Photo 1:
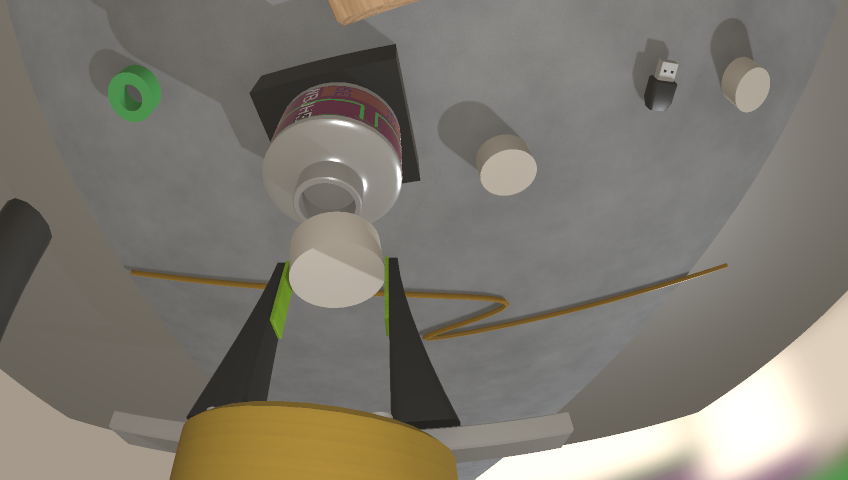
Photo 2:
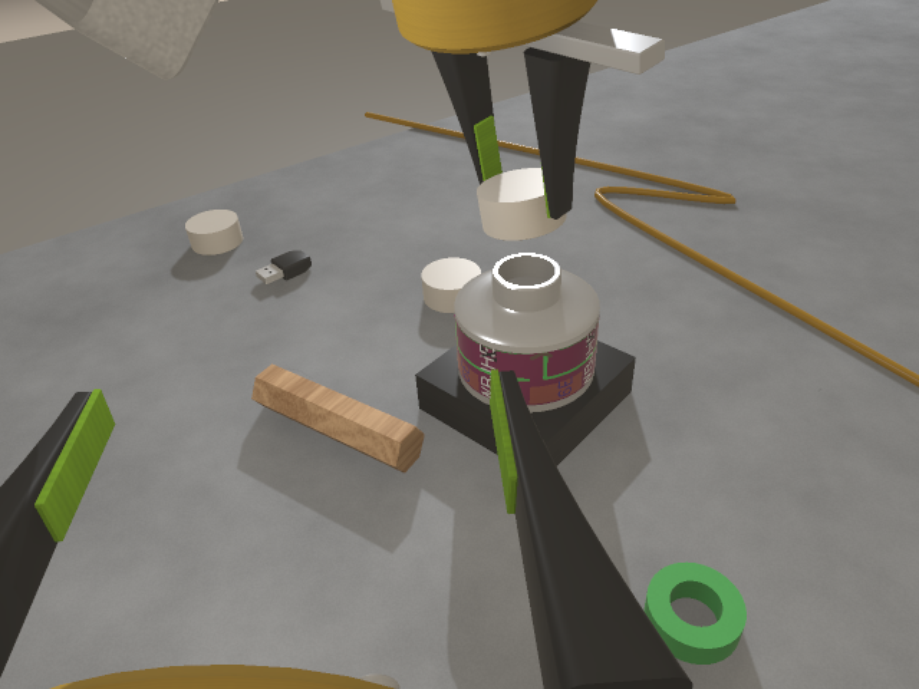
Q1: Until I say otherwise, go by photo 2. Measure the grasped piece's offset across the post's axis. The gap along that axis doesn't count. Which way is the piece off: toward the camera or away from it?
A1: Away from the camera, 5.5 mm.
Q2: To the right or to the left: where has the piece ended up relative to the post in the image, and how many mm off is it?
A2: To the left, 1.0 mm
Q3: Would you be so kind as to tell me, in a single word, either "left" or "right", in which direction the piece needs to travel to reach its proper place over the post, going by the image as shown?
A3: right
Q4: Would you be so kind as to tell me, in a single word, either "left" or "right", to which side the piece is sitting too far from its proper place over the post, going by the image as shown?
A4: left
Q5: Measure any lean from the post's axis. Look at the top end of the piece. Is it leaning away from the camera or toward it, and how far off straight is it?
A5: Away from the camera, 4 degrees
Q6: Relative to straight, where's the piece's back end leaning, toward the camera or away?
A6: It's leaning away from the camera.
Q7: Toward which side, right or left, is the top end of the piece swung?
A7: left
